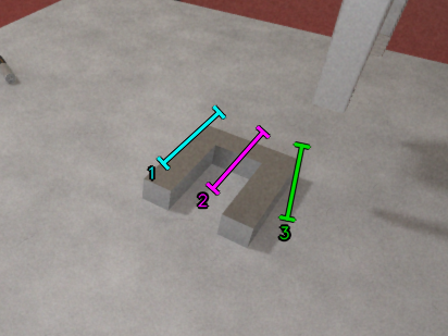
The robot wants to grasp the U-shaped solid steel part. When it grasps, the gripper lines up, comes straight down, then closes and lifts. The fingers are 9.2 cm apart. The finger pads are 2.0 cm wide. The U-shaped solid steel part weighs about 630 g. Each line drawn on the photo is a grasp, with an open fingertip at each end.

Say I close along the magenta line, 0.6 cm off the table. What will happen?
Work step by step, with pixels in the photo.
Open fingertips: [212, 188] and [263, 132]
Way in: clear.
The fingers overlap it by 1.1 cm from their tips.
Width at the pads: 2.0 cm
Once gripped, the pads press on it head-on.
Weight: about 630 g
Center of mass: [226, 174], 2.8 cm horizontally from the middle of where it's gripped
The pads can hold that.
Answer: It's held firmly, and lifts cleanly.
